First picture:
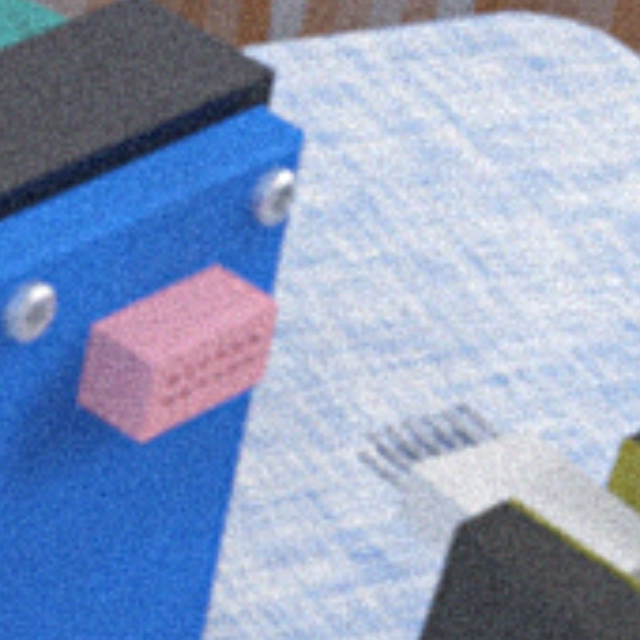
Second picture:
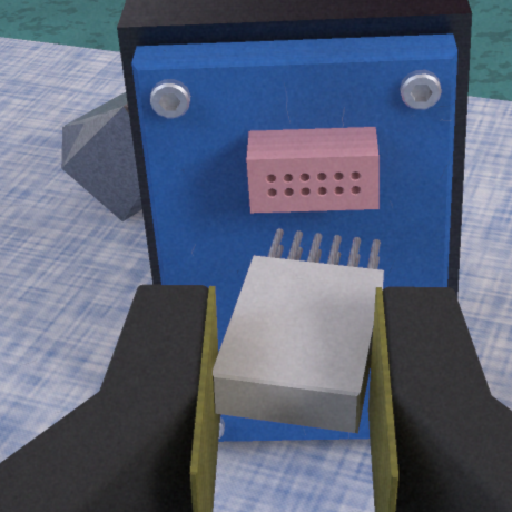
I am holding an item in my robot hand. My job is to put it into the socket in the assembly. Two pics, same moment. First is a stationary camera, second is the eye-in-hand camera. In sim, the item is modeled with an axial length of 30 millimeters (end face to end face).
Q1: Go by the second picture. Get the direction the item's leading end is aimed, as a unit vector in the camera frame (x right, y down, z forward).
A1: [0.20, -0.55, 0.81]

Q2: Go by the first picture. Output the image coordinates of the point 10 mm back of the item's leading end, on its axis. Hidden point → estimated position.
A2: [477, 483]

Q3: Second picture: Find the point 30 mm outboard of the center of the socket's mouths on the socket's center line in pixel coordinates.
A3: [315, 308]

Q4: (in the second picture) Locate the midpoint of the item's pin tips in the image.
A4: [327, 245]

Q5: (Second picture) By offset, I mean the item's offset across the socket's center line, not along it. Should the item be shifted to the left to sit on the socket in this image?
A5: Yes

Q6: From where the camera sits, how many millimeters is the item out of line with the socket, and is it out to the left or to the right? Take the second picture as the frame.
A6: 2 mm, to the right

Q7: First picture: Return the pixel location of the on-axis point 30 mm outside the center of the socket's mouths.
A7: [437, 511]

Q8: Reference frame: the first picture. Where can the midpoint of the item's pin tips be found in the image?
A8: [410, 430]

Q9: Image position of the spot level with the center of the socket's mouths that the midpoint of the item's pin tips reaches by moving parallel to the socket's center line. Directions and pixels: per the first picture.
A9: [231, 321]

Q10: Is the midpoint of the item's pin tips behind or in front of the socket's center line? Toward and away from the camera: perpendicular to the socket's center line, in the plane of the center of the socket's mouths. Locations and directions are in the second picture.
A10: in front

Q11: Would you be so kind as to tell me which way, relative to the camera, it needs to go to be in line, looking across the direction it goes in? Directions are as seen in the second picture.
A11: Away from the camera

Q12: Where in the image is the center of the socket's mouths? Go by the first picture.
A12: [210, 372]

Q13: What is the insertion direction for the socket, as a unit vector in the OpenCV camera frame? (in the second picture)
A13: [0.03, -0.55, 0.83]

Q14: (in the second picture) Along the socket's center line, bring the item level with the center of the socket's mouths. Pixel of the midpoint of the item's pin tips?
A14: [324, 152]

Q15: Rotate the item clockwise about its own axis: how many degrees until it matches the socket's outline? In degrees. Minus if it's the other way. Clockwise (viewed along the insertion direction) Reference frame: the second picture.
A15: -2.7

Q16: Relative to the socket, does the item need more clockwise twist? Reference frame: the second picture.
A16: No.

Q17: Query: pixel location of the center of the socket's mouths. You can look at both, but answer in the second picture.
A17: [313, 184]

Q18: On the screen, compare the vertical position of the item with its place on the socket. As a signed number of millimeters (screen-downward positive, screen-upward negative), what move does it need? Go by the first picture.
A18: +6 mm

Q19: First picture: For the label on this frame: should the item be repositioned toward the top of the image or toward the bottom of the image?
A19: Bottom
